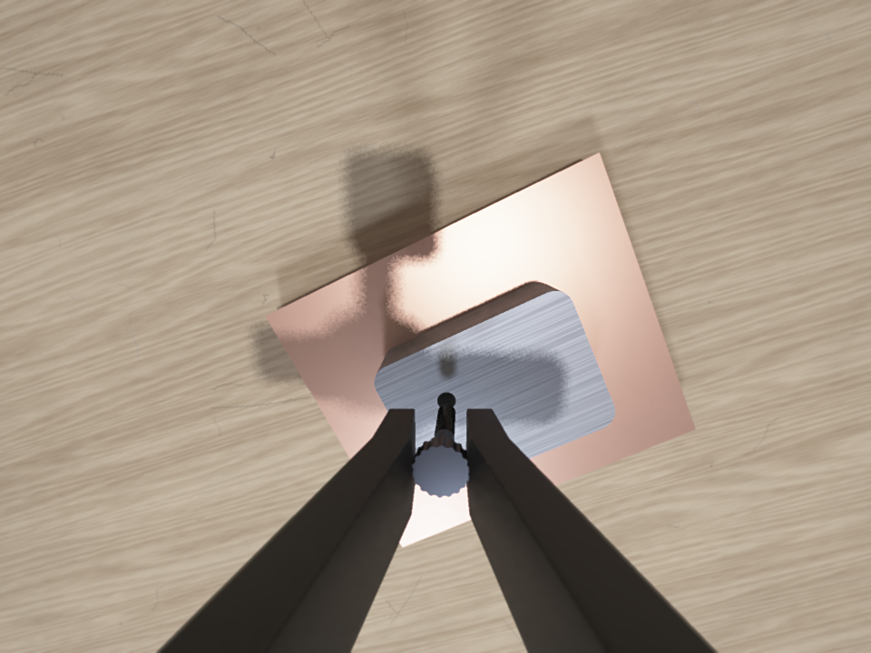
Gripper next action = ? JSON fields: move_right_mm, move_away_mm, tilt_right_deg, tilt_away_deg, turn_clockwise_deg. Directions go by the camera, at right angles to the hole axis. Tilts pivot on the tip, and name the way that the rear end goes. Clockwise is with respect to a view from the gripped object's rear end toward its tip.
{"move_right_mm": 0.0, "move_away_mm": 0.6, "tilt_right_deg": 3, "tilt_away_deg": 0, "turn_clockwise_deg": 0}
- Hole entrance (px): [446, 400]
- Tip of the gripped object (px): [446, 412]
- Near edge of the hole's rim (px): [446, 392]
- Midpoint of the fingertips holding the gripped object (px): [440, 444]
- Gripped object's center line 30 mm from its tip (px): [441, 462]
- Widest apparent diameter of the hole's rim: 19 px
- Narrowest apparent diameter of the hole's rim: 17 px
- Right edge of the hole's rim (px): [455, 400]
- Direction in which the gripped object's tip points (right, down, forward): [0.05, -0.25, 0.97]
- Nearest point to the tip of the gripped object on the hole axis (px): [446, 413]
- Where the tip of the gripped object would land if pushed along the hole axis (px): [446, 399]
